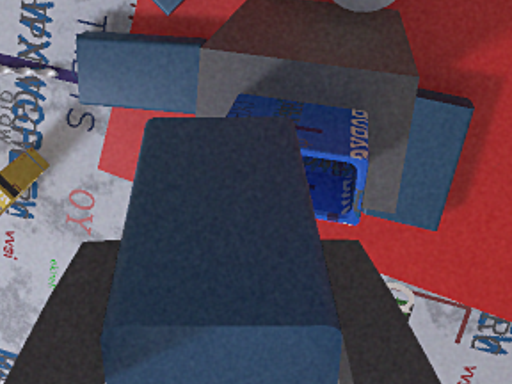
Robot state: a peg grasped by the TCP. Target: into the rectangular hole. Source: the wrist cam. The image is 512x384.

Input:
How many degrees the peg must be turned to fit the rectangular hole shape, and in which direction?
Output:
4° clockwise
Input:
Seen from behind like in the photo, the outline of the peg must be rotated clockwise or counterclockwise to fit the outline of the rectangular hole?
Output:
clockwise
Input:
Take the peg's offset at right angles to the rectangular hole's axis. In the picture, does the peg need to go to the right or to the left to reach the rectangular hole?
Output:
It needs to go to the right.
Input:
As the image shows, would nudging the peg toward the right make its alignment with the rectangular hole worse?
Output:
No
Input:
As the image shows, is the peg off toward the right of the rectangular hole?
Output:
No
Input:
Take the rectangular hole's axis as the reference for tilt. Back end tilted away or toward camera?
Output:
away
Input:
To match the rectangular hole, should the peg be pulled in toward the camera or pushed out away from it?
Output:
Pushed out
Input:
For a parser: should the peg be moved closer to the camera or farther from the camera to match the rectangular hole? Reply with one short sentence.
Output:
It should be moved farther from the camera.
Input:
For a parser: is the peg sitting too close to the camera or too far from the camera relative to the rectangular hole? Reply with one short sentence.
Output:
It is too close to the camera.
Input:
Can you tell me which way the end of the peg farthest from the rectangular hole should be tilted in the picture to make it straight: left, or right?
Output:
Left
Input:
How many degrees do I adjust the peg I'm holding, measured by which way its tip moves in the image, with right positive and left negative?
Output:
14°
